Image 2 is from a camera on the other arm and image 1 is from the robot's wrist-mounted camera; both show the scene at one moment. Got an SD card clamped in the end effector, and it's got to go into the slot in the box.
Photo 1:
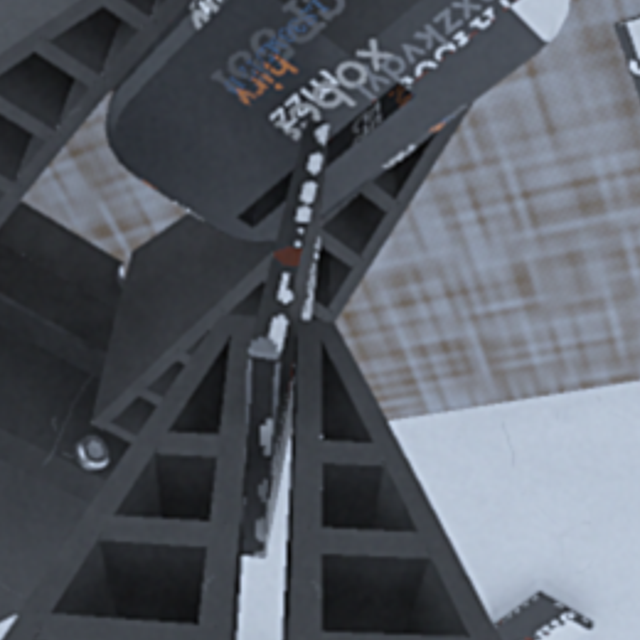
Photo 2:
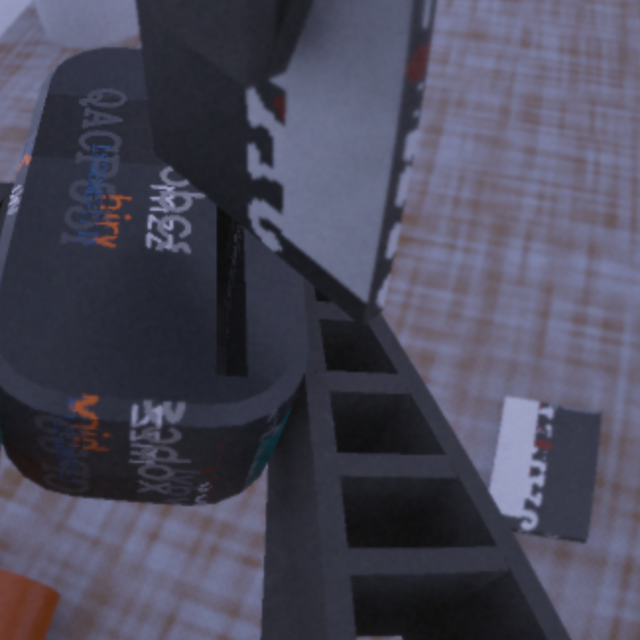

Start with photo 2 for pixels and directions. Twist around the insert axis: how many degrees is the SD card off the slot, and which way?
40°, counterclockwise

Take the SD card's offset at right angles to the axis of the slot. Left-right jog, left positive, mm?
1.7 mm

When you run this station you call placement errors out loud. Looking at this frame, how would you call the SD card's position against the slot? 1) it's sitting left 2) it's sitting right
2

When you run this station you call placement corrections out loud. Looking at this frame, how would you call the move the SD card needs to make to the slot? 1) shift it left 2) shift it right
1

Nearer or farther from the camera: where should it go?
farther

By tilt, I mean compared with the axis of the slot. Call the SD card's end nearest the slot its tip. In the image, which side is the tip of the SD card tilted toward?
Right

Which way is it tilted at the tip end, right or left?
right

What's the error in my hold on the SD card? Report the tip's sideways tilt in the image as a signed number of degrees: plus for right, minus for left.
8°
